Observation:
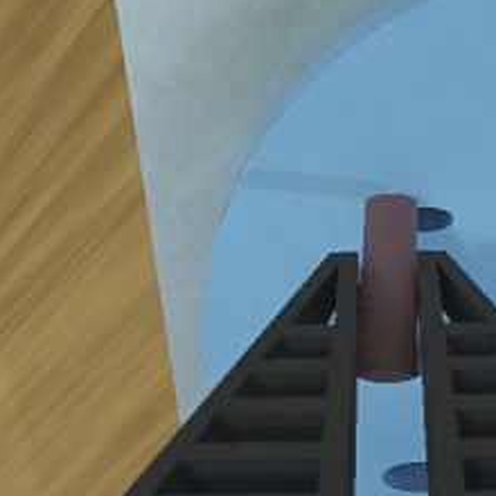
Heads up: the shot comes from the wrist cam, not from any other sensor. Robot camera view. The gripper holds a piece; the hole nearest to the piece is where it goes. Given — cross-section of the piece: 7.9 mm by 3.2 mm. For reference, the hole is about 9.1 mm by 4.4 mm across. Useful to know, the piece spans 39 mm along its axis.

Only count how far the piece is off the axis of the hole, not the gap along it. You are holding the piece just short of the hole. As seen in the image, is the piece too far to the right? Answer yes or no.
No
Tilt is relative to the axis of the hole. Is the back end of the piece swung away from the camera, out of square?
Yes
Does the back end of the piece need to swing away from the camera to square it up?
No
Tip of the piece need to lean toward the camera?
No
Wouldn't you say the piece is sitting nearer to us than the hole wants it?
Yes
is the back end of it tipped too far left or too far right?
left
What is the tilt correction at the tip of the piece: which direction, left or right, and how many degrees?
Left, 2°
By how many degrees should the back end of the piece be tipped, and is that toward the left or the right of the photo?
2°, toward the right.
